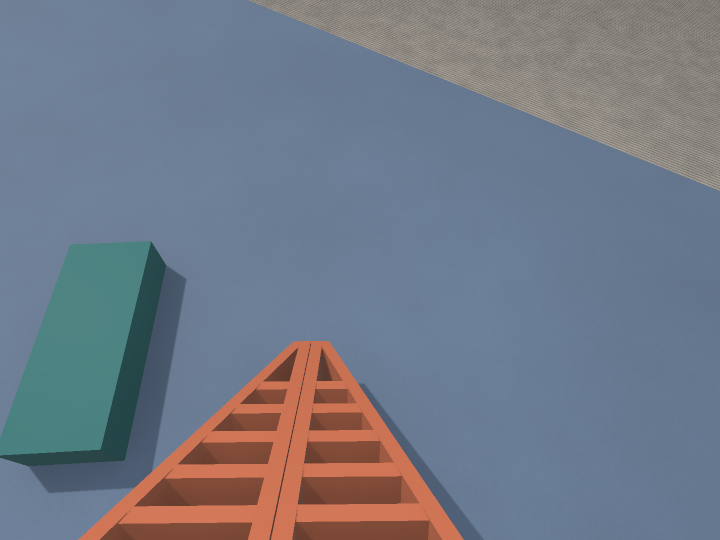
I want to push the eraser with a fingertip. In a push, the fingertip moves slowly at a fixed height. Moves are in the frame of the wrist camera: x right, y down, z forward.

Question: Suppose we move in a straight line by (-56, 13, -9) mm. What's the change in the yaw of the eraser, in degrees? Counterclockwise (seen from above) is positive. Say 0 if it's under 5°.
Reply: -33

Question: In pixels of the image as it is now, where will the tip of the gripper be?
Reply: (48, 433)

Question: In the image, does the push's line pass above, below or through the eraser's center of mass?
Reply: Below it
